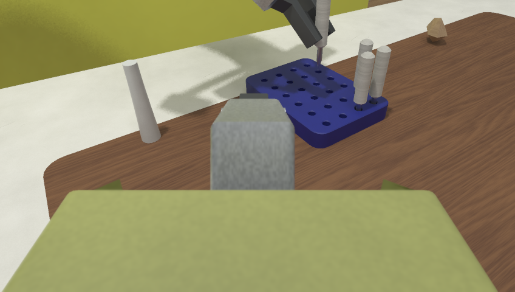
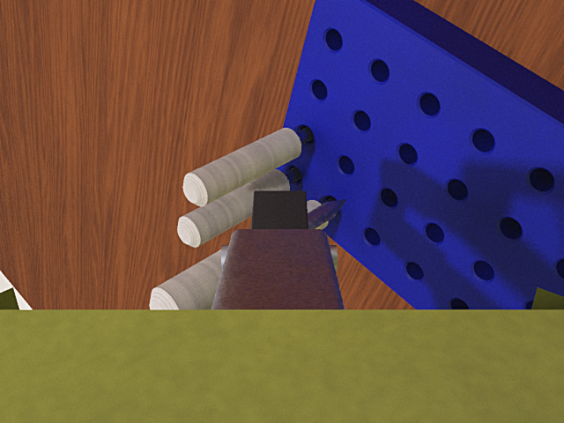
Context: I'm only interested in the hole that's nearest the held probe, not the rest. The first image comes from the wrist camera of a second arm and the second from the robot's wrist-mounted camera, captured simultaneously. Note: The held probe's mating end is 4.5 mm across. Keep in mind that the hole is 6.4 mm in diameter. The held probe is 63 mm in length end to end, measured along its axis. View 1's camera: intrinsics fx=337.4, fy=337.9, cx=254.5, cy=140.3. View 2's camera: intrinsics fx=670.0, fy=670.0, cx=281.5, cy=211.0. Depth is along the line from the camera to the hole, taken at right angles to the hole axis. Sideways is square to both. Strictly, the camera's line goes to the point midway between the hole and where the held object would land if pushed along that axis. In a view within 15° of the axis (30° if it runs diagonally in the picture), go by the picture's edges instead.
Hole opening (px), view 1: (314, 97)
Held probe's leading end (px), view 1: (318, 67)
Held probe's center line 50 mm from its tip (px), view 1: (323, 7)
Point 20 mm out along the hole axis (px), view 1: (315, 77)
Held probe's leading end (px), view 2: (345, 200)
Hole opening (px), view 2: (406, 154)
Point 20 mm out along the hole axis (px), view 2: (365, 180)
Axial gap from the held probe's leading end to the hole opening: 28.1 mm
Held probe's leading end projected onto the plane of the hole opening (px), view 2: (405, 162)
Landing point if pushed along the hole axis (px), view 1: (316, 96)
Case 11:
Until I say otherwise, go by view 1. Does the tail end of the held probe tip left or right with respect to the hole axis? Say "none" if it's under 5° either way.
none
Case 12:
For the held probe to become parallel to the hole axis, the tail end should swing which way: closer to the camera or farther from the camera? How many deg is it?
Farther, 0.4°
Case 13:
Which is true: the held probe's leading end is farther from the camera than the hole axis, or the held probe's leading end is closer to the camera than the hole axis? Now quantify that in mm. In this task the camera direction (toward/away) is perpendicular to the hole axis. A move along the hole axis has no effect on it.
Farther, 2.2 mm
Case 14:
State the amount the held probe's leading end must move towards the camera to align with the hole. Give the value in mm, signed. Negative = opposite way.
2.2
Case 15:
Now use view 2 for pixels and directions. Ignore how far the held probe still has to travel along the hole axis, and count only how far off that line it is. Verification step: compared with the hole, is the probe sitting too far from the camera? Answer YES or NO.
YES
